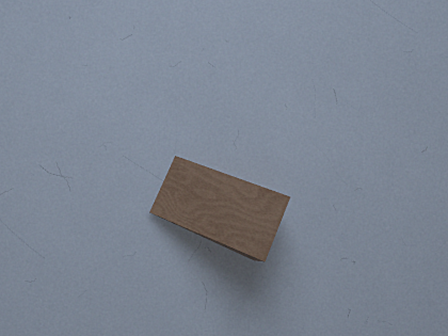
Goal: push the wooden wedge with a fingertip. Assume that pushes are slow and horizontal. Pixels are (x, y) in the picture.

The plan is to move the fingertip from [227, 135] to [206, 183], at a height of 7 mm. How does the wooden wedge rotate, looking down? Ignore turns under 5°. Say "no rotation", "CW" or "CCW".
CCW
